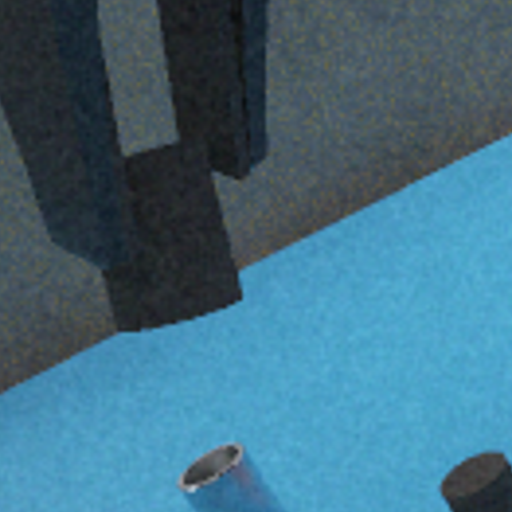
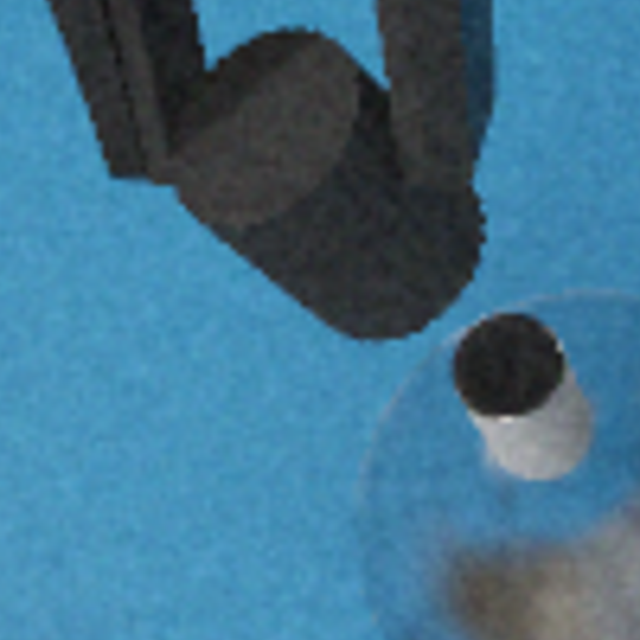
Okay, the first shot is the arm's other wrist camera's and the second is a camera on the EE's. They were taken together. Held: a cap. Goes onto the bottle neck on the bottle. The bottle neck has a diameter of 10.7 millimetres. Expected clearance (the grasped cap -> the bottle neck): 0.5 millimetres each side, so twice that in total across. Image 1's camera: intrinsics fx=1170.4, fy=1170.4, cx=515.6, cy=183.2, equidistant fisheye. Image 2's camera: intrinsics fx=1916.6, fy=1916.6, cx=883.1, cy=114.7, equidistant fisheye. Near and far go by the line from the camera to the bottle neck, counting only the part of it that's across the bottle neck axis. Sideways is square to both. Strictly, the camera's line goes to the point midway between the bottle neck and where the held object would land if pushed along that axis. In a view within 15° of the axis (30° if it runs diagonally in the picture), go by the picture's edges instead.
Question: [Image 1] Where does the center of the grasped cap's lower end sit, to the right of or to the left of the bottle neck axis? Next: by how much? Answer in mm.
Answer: 7.4 mm right
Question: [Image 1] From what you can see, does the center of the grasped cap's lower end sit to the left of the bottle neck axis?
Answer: no
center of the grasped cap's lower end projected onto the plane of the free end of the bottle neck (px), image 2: (440, 330)
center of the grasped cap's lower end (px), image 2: (394, 248)
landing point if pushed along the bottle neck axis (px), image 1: (255, 435)
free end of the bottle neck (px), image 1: (210, 465)
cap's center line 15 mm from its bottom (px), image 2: (304, 165)
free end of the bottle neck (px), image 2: (507, 366)
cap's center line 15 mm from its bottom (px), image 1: (150, 201)
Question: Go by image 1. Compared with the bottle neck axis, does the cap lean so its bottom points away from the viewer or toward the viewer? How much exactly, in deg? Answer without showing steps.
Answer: 5° toward
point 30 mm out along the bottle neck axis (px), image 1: (91, 276)
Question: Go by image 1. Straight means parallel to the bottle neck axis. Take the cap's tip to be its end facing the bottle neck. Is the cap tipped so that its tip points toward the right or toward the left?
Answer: Its tip points toward the left.
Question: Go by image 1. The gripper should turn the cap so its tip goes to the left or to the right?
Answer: So the tip goes to the right.
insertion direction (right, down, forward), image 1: [0.43, 0.86, 0.26]
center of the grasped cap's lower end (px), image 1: (180, 313)
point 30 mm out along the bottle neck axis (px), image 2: (443, 238)
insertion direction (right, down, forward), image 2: [-0.01, 0.45, 0.89]
